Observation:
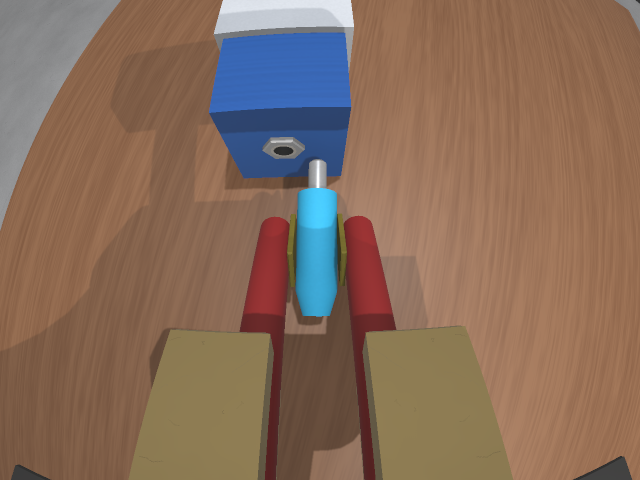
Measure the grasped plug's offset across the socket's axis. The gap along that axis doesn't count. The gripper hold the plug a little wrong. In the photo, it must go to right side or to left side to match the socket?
Left side
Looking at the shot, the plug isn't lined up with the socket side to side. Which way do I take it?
Left
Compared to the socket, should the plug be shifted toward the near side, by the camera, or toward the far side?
Toward the near side, 4.7 mm.
